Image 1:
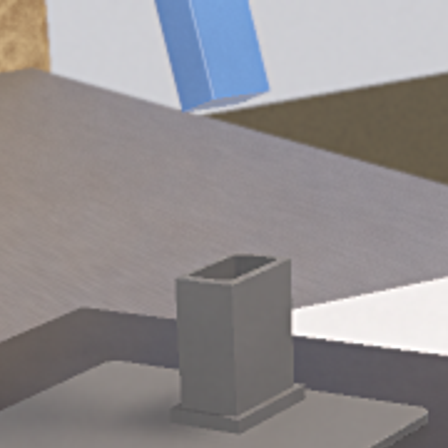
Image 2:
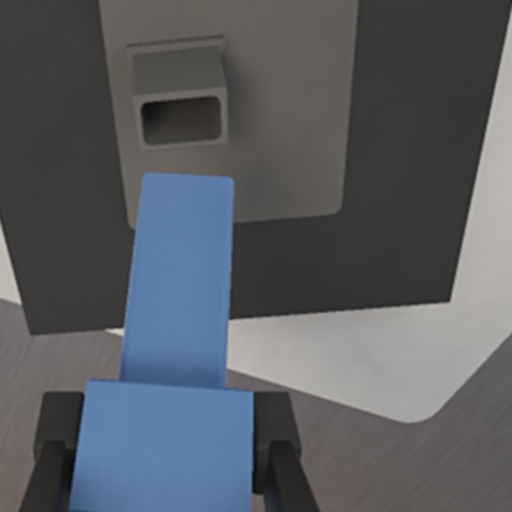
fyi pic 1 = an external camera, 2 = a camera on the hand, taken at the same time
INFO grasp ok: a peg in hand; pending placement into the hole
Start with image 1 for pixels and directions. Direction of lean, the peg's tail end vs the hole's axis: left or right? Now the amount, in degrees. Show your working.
Tip at [226, 101]
20 mm back along its center line: [206, 19]
If it were straight, that would be at [223, 15]
The difference has a component of 17.4 px left
At about 4.31 px/mm, that's 17.4 / 4.31 = 4.0 mm
Its tail end leans asin(4.0 / 20) = 12° that way, so its tip points right
So: Left, 12 deg
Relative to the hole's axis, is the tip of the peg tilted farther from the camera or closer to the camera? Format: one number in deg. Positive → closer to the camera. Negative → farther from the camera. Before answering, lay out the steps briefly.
If it were straight, the peg would be seen about 80° from end-on
It's seen about 97° from end-on
Its tail end leans 97 - 80 = 17° farther from the camera, so its tip points closer to the camera
So: 17
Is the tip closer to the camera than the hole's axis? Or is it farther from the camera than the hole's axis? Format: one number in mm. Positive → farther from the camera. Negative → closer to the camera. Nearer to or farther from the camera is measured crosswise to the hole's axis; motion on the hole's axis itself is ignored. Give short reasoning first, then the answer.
Image 1: tip at [226, 101], hole at [233, 267]
Image 2: tip at [187, 192], hole at [181, 121]
Let g be the gap along the axis, d the offset away from image 1's camera, and s the offset to the right in image 1
s ≈ -0.1 mm
In image 1 it looks 39.0 mm out along the axis: 0.97 g + 0.26 d = 39.0
In image 2 it looks 0.0 mm across the axis (right is positive): -0.83 d - 0.55 s = 0.0
Solving: g = 40.2 mm, d = 0.1 mm
So: 0.1
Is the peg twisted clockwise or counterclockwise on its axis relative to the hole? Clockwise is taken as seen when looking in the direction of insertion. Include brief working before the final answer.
Across its tip, its midline runs from [208, 109] to [244, 94]
Matched to the hole, that would run from [206, 109] to [246, 94]
So it's rolled about 5° clockwise
So: Clockwise
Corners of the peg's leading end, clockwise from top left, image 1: [178, 113], [215, 98], [273, 90], [237, 104]
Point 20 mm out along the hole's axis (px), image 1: [230, 186]
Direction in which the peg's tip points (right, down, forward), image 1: [0.26, 0.96, 0.07]
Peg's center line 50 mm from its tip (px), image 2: [172, 381]
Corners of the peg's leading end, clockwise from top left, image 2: [142, 172], [234, 177], [230, 211], [143, 206]
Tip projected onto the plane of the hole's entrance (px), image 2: [181, 121]
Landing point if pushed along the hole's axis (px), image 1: [232, 267]
